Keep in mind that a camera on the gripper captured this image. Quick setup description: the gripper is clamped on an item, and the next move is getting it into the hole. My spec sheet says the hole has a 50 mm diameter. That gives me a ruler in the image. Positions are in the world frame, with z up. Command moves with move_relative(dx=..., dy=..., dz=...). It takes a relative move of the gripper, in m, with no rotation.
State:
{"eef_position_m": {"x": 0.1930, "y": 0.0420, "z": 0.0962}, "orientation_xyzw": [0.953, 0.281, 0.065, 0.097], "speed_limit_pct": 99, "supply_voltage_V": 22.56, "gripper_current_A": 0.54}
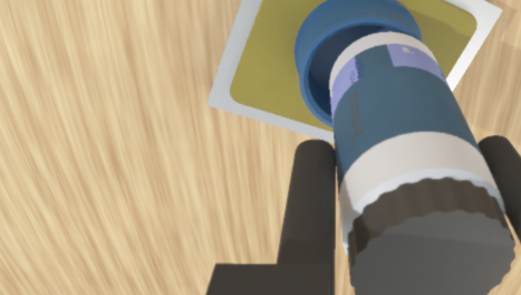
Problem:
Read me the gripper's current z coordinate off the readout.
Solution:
0.0962
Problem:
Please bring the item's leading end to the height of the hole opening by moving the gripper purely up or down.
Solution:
move_relative(dx=0.0000, dy=0.0000, dz=-0.0019)
